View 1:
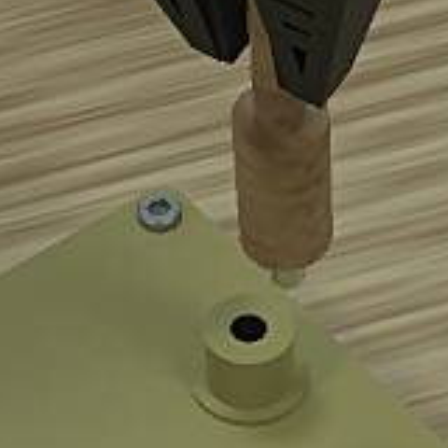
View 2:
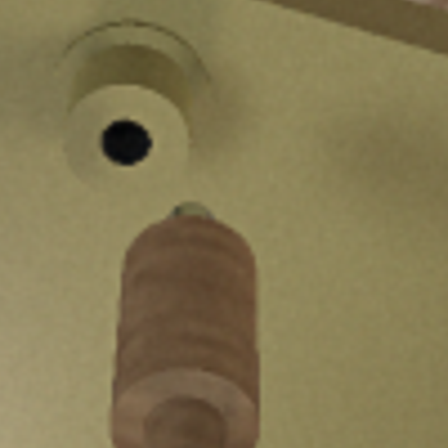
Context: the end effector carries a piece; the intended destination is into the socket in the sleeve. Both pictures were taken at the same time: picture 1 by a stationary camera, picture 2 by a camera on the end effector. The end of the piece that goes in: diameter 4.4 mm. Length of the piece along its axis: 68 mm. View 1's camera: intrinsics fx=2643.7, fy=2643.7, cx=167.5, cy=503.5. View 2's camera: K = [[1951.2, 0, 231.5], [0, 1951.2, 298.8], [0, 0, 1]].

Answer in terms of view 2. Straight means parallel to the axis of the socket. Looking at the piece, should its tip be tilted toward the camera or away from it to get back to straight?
away
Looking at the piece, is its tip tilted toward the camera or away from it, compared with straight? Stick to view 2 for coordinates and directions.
toward
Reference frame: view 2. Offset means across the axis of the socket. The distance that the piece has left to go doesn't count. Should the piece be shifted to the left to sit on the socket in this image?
Yes
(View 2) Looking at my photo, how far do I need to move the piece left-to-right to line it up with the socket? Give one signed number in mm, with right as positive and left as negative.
-7 mm
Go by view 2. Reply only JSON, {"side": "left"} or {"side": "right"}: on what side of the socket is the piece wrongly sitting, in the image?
{"side": "right"}
